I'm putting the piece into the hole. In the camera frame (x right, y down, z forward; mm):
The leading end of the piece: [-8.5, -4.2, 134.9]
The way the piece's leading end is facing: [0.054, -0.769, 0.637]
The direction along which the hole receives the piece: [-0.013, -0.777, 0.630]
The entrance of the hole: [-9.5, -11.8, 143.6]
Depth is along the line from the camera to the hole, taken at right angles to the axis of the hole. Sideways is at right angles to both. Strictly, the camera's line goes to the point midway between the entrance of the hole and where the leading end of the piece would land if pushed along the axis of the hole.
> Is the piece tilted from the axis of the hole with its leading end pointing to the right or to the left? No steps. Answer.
Right
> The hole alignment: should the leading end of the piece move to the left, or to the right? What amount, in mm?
Left, 0.7 mm
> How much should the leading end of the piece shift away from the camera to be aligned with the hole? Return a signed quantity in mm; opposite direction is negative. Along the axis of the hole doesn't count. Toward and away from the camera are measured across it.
2.0
